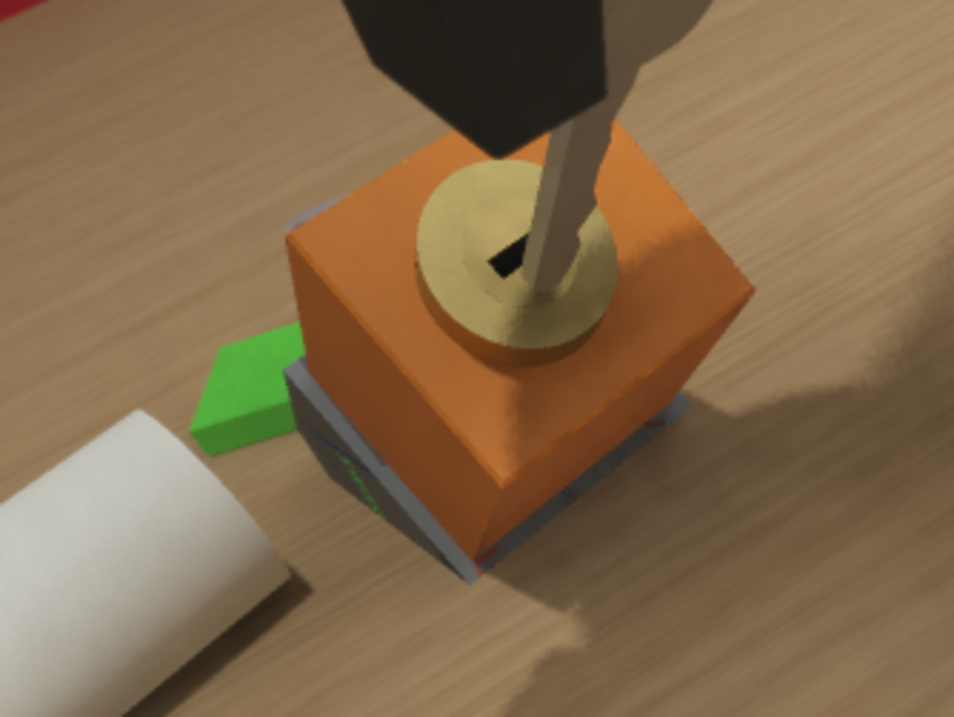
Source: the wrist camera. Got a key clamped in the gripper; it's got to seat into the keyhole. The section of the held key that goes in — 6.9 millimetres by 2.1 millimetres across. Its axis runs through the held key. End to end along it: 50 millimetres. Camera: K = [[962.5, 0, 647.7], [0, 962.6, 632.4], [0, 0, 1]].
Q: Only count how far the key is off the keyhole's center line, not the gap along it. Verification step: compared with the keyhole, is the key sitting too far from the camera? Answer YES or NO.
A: NO

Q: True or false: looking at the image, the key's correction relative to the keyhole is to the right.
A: False

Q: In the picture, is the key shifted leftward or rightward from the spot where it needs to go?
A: It's shifted rightward.

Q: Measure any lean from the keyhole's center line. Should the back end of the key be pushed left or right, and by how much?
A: Right, 2°

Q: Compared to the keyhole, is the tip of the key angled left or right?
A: Right.
